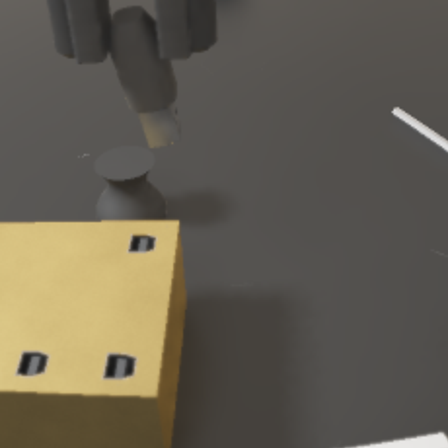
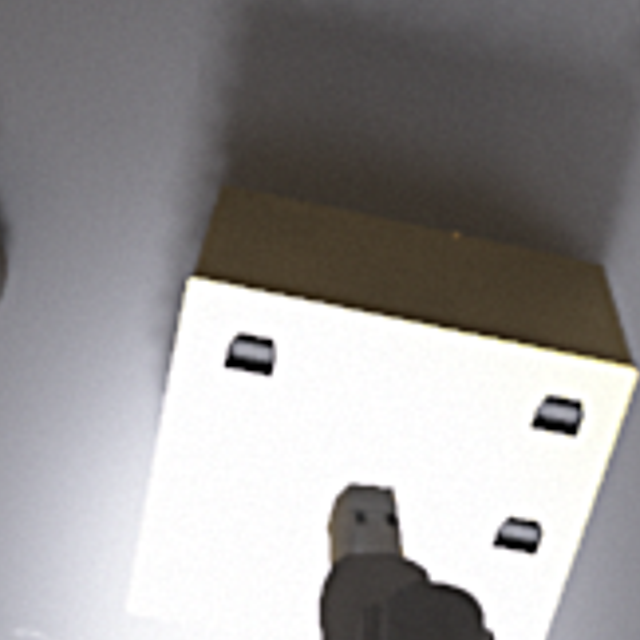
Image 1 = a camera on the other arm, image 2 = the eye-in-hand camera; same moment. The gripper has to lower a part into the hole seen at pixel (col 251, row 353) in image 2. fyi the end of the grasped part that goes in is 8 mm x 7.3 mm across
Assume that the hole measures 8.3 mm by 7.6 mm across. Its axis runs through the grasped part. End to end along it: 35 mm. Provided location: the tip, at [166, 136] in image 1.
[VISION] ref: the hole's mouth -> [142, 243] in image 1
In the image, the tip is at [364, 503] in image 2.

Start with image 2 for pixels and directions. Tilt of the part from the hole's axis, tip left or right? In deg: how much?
Left, 7.3°
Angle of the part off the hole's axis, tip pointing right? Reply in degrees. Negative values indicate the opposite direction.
-7.3
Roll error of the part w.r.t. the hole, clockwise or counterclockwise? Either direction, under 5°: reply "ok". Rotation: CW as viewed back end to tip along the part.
ok
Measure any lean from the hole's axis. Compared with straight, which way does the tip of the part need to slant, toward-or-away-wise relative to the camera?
Away from the camera
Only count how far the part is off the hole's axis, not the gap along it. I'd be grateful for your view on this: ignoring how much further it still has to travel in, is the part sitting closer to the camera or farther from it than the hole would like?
closer
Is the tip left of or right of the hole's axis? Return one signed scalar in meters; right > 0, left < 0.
+0.017
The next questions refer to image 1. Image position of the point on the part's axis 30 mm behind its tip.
[132, 32]
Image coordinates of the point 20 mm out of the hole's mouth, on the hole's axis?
[135, 190]
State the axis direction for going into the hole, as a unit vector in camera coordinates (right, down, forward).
[0.10, 0.73, 0.68]
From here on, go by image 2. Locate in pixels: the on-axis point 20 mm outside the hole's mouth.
[236, 429]
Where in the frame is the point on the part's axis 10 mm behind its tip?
[372, 572]
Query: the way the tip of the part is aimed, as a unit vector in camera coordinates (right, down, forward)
[-0.10, -0.54, 0.83]
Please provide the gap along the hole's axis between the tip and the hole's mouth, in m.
0.048 m
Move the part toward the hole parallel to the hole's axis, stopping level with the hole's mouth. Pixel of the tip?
[373, 302]
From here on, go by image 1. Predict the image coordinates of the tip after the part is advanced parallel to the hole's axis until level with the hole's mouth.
[180, 279]
